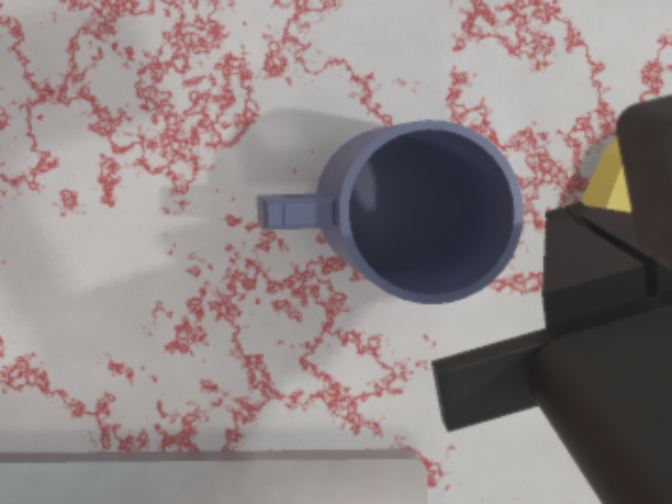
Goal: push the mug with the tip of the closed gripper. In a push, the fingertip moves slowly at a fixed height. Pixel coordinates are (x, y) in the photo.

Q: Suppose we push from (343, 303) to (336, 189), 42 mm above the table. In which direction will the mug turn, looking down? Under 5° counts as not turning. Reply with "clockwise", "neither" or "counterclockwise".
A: clockwise
